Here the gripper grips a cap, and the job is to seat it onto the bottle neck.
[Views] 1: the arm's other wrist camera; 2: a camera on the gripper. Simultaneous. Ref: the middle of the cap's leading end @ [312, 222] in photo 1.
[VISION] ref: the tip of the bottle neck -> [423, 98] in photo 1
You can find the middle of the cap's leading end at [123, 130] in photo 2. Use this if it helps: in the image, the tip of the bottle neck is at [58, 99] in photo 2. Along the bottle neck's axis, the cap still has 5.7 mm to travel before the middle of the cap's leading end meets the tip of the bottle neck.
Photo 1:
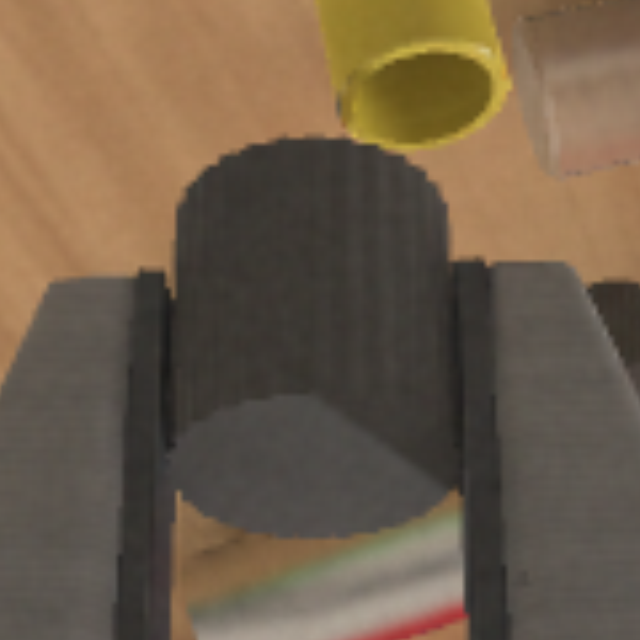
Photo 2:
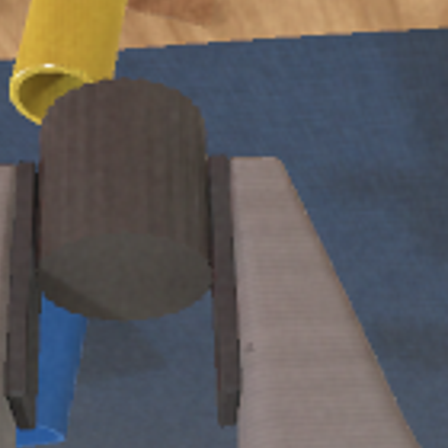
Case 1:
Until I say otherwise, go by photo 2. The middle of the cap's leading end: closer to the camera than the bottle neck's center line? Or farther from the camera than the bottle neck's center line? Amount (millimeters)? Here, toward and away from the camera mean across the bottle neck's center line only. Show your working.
Photo 2: leading end at [123, 130], bottle neck at [58, 99]
Photo 1: leading end at [312, 222], bottle neck at [423, 98]
Let g be the gap along the axis, d the offset away from photo 2's camera, and s the offset to the right in photo 2
s ≈ 6.8 mm
In photo 2 it looks 1.6 mm out along the axis: 0.77 g + 0.63 d - 0.03 s = 1.6
In photo 1 it looks 5.5 mm out along the axis: 0.79 g - 0.58 d - 0.2 s = 5.5
Solving: g = 5.7 mm, d = -4.1 mm
Answer: 4.1 mm closer
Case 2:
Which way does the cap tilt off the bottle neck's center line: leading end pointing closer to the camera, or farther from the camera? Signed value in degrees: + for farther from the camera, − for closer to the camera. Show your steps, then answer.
If it were straight, the cap would be seen about 52° from end-on
It's seen about 53° from end-on
Its rear end leans 53 - 52 = 1° farther from the camera, so its leading end points closer to the camera
Answer: -1
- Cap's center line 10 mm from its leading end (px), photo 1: [313, 369]
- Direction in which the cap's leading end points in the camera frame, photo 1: [0.02, -0.84, 0.53]
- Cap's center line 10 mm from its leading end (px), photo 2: [123, 219]
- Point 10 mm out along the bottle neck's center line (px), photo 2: [41, 177]
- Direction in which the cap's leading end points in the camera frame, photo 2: [0.02, -0.84, 0.53]
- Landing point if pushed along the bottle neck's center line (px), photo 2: [130, 85]
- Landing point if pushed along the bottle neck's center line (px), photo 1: [298, 145]
